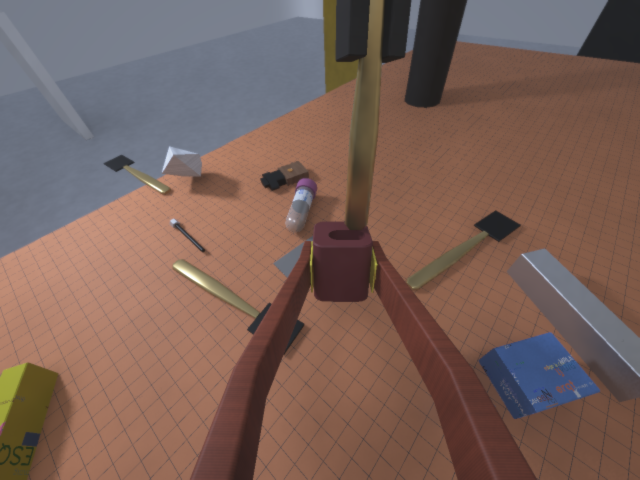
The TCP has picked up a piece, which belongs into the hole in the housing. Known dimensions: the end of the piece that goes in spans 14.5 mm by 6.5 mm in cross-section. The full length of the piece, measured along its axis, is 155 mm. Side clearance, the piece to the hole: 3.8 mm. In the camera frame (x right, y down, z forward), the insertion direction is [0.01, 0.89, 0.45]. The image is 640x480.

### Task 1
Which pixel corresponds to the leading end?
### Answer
(355, 228)

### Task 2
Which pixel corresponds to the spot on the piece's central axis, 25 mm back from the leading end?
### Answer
(358, 191)

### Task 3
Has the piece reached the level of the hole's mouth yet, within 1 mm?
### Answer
Yes

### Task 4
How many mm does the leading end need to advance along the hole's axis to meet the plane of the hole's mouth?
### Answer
0 mm

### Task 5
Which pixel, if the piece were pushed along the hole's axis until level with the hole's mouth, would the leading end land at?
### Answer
(355, 229)

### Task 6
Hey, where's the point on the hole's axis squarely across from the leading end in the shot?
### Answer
(346, 234)

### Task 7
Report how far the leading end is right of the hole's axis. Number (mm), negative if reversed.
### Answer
5

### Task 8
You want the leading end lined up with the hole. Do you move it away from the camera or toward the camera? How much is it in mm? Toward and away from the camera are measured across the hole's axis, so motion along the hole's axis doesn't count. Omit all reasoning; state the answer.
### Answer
Toward, 9 mm

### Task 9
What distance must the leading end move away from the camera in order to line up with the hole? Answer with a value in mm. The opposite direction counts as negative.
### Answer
-9

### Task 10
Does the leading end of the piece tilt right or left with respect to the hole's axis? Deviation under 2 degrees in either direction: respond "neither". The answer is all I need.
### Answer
neither

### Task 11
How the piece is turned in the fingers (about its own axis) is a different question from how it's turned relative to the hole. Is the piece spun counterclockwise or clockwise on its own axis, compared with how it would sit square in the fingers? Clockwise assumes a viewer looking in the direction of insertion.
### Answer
Clockwise

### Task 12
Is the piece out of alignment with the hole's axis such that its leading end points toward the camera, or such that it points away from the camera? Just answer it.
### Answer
Away
